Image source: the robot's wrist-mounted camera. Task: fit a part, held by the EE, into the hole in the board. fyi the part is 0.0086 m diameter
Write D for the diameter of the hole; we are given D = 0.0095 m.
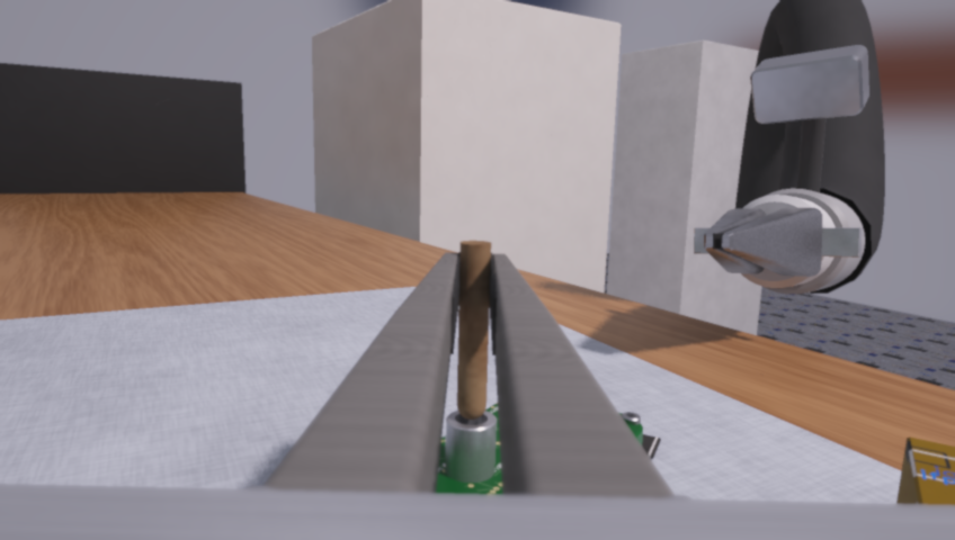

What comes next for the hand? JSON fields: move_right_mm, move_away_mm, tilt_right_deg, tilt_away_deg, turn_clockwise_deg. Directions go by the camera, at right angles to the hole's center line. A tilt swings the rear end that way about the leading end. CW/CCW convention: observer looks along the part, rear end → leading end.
{"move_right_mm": 0.0, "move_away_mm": 0.1, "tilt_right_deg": 0, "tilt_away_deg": 0, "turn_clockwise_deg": 0}
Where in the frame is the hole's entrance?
[471, 418]
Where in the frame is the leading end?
[471, 417]
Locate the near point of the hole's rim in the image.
[471, 425]
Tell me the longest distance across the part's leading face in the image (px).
14
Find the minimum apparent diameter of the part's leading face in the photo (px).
6
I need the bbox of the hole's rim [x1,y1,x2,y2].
[454, 411, 487, 425]
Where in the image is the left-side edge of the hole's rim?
[454, 417]
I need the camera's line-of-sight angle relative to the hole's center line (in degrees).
66
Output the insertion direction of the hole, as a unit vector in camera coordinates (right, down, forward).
[-0.03, 0.98, 0.17]
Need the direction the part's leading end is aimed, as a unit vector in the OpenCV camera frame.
[-0.03, 0.98, 0.17]
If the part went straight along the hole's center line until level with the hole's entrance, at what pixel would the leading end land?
[471, 418]
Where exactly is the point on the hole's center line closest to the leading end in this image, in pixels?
[471, 417]
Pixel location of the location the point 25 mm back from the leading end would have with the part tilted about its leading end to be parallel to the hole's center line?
[473, 334]
